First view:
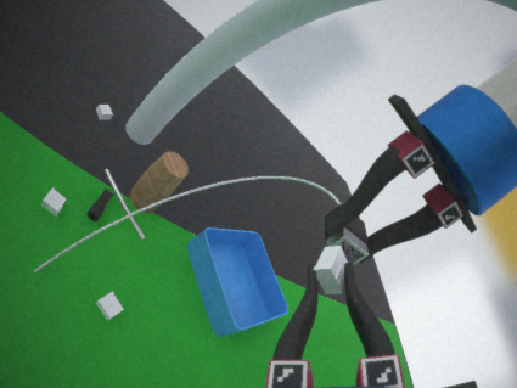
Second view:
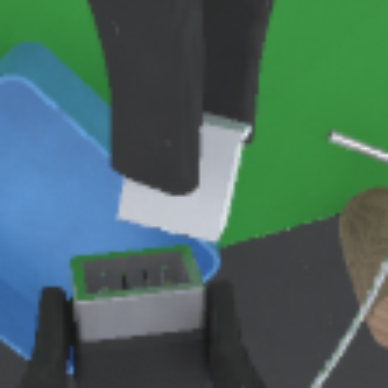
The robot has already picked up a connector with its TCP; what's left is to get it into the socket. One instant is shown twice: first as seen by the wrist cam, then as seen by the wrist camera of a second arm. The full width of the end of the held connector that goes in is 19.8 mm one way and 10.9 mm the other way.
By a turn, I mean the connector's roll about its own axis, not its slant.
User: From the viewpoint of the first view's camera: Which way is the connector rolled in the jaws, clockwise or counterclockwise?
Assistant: Counterclockwise
